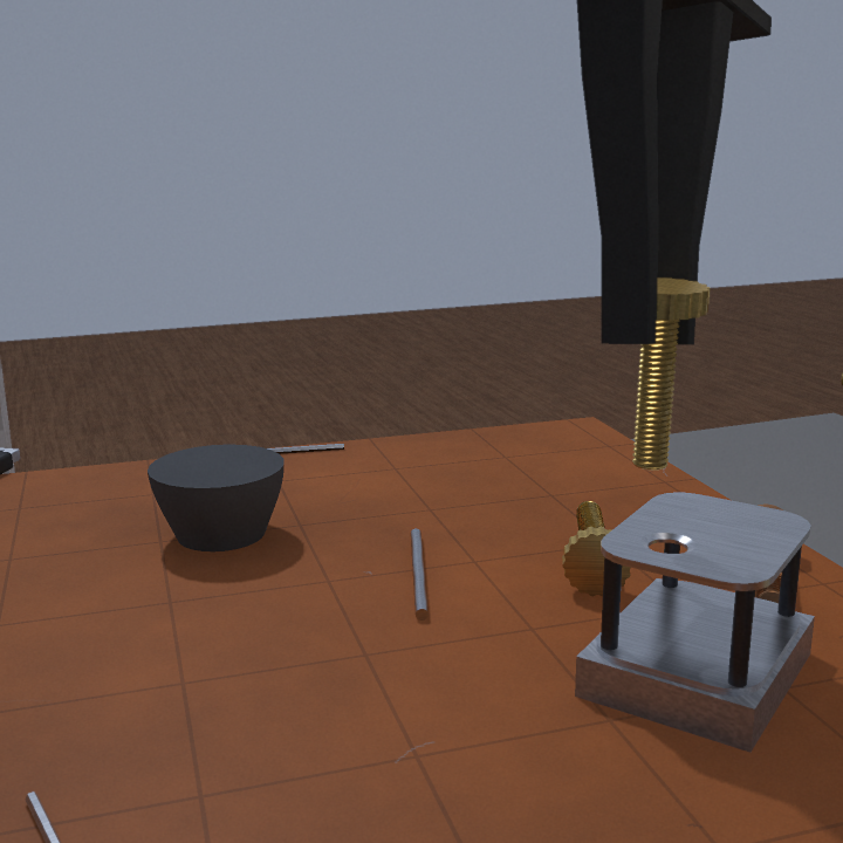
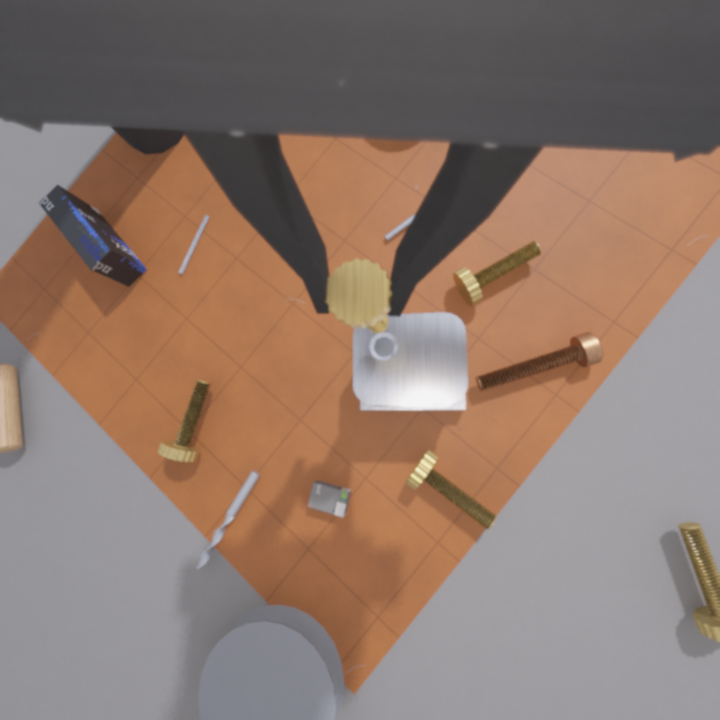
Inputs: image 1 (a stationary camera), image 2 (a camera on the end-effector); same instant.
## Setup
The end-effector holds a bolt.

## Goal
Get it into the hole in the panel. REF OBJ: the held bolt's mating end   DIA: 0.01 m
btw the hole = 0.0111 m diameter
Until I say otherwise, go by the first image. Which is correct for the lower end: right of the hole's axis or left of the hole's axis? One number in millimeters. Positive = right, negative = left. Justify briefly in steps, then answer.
Lower end at x=650, y=464, hole at x=668, y=543
Gap along the axis ≈ 22.4 mm
Pushed straight in, it lands at x=645, y=538
Its miss has a component of 22.7 px left
Scale that way ≈ 3.59 px/mm
Offset = 22.7 / 3.59 = 6.3 mm
So: -6.3
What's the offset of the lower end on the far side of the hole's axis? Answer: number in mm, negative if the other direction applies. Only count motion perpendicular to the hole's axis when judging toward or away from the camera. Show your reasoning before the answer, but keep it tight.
The first image: lower end at x=650, y=464, hole at x=668, y=543
The second image: lower end at x=378, y=323, hole at x=383, y=346
Let g be the gap along the axis, d the offset away from the first image's camera, and s the offset to the right in the first image
s ≈ -6.3 mm
In the first image it looks 21.5 mm out along the axis: 0.92 g + 0.39 d = 21.5
In the second image it looks 3.2 mm across the axis (right is positive): 0.99 d - 0.16 s = 3.2
Solving: g = 22.4 mm, d = 2.2 mm
So: 2.2
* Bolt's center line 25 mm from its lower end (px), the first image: x=656, y=378
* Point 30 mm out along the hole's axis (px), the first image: x=674, y=442
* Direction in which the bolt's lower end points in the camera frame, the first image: [0.00, 0.95, 0.31]
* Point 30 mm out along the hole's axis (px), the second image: x=376, y=333
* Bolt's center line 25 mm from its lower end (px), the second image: x=369, y=310
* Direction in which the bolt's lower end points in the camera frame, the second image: [0.17, 0.13, 0.98]
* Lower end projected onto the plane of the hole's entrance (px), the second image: x=383, y=333
